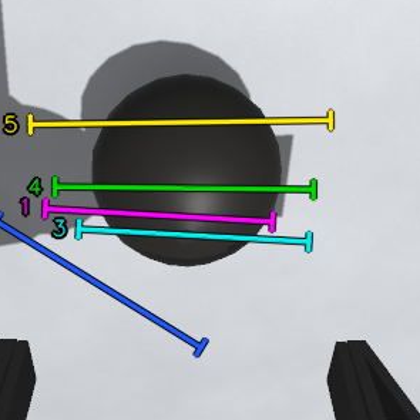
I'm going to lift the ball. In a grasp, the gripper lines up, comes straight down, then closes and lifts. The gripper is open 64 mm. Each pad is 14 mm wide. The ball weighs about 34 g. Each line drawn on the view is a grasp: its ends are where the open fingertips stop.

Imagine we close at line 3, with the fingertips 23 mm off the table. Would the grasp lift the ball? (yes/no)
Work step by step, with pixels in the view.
Open fingertips: (78, 229) and (308, 241)
Way in: clear.
The fingers overlap it by 17 mm from their tips.
They only catch its edge, so the first finger pushes it aside.
Answer: no
